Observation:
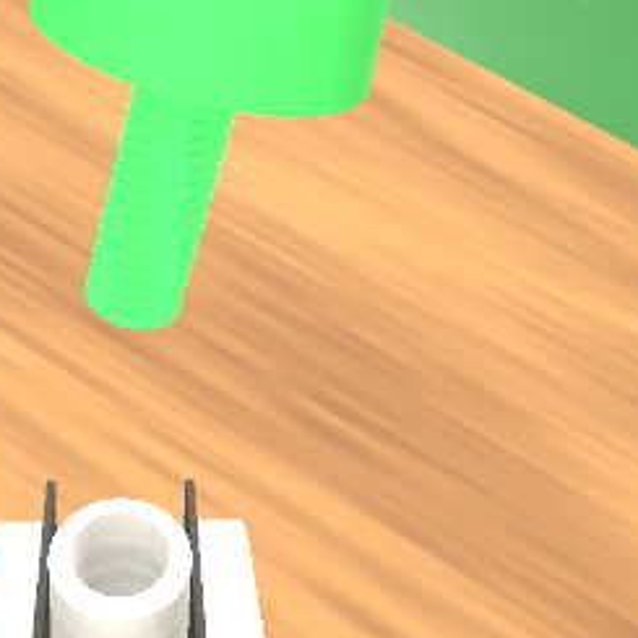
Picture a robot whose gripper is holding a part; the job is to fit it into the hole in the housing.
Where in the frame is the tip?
[131, 302]

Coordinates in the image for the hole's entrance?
[120, 552]

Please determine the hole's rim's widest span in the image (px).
101

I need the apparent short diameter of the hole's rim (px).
85

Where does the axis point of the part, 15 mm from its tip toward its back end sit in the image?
[175, 137]

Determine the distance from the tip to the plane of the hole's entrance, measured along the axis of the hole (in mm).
27

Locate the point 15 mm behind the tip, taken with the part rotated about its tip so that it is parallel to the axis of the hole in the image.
[133, 138]

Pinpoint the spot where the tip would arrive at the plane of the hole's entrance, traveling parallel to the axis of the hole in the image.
[128, 540]

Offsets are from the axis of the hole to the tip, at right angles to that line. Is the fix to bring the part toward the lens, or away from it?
Toward the lens, 1 mm.

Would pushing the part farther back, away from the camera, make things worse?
Yes

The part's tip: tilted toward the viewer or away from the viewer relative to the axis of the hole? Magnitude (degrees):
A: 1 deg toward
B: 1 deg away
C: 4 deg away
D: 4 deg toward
D

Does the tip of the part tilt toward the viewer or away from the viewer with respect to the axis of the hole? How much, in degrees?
4 deg toward

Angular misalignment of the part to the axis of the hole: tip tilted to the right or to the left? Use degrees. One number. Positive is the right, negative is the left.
-12
